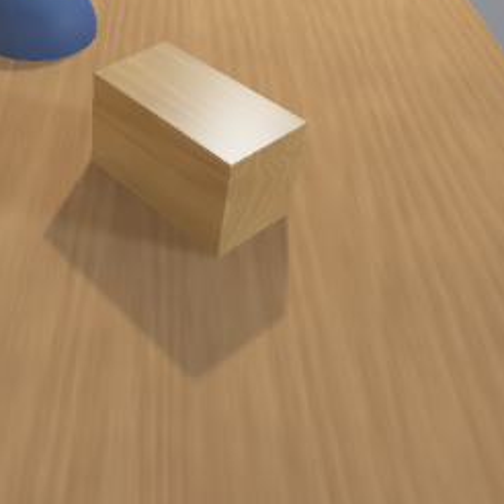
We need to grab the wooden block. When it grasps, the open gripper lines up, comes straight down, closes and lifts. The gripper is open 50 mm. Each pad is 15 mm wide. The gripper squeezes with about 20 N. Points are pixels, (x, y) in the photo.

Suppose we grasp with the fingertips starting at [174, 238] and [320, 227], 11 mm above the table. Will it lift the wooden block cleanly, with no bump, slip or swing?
No.
